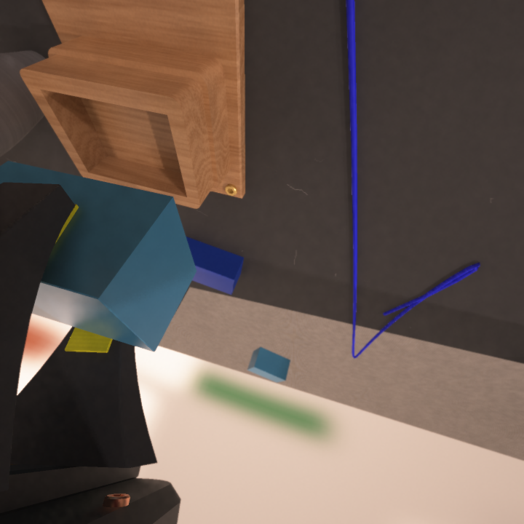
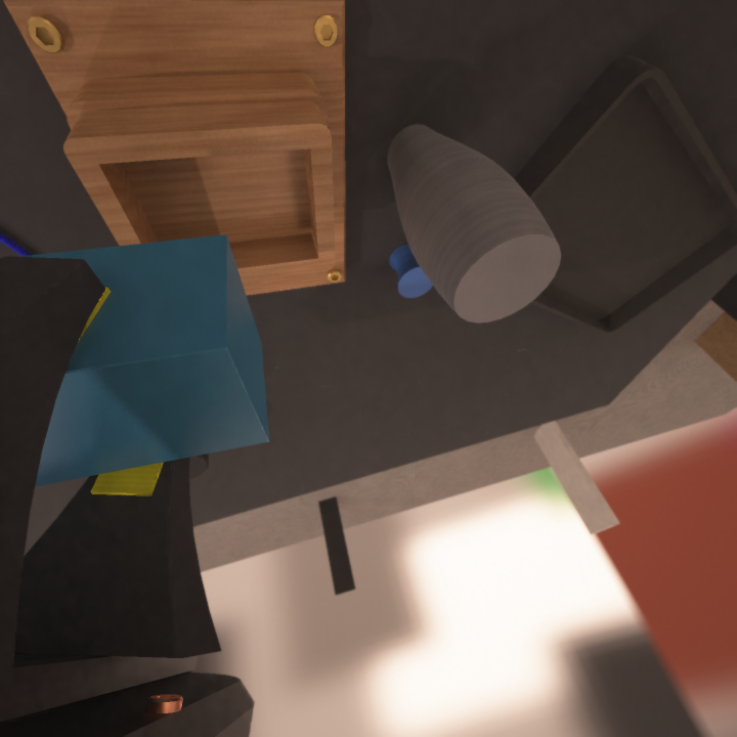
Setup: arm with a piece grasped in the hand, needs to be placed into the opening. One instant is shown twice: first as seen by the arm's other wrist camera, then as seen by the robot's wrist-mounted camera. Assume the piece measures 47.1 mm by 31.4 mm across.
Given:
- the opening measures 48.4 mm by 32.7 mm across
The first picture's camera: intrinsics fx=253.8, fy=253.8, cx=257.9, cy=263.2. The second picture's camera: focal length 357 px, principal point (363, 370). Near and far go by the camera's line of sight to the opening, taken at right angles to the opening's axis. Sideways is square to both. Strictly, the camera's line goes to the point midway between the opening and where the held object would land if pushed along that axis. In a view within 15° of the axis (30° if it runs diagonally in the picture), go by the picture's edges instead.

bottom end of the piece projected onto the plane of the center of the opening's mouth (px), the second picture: (147, 224)
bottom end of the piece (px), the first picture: (114, 222)
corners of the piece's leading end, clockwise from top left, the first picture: (8, 160), (173, 196), (197, 270), (76, 239)
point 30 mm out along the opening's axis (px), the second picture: (233, 292)

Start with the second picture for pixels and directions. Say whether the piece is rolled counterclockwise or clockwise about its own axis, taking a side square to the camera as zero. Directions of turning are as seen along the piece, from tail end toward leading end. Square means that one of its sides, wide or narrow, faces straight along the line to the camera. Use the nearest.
counterclockwise
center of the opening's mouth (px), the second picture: (228, 219)
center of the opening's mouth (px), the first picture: (121, 148)

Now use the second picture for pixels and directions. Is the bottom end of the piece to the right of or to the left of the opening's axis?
left

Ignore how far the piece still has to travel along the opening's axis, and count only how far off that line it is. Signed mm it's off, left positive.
19.4 mm
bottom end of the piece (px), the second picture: (133, 312)
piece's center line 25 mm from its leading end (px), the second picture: (112, 413)
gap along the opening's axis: 33.1 mm
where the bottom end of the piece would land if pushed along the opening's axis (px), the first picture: (169, 161)
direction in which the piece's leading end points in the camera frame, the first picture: [0.27, -0.78, 0.56]
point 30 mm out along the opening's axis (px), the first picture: (63, 197)
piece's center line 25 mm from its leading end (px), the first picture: (53, 293)

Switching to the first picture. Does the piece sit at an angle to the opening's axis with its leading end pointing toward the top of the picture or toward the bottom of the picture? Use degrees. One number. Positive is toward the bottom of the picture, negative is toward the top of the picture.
-1

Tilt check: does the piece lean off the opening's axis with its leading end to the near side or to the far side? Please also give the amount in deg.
far side, 1 degree
